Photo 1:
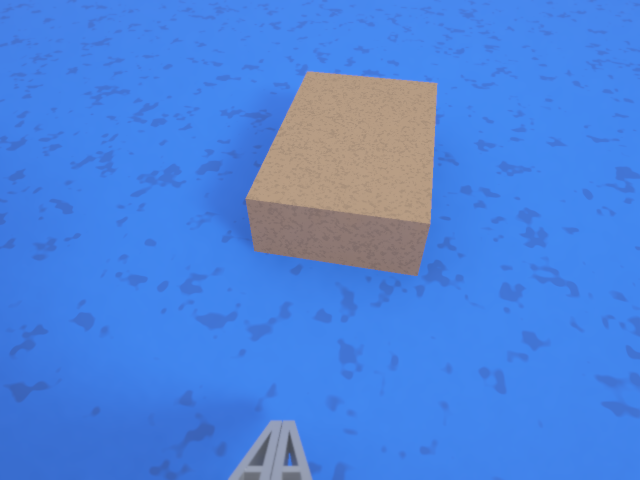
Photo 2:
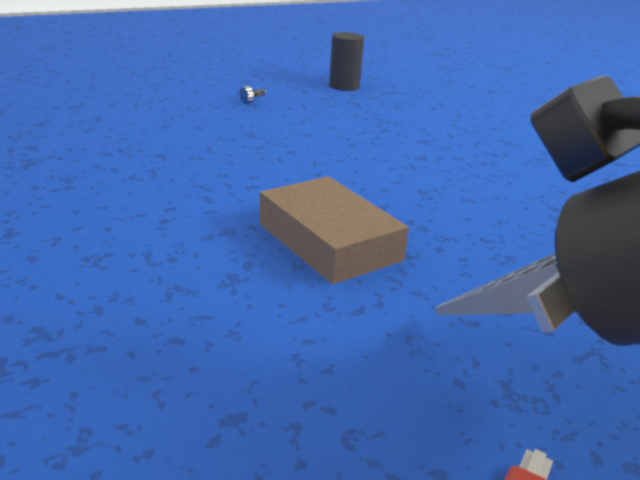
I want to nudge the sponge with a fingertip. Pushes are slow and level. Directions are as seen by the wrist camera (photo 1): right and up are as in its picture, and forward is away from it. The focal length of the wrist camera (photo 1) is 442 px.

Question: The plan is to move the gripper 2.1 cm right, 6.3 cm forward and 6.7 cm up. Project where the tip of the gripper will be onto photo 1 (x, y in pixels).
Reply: (350, 190)

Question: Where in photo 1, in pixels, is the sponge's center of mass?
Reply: (354, 159)

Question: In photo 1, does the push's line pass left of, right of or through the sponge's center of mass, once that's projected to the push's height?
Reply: Through it

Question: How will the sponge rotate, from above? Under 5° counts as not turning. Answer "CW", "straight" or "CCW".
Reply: straight

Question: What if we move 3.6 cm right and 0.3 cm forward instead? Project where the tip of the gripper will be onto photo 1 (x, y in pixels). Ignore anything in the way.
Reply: (422, 423)

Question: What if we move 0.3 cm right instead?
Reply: (293, 428)

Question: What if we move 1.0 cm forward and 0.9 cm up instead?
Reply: (285, 381)
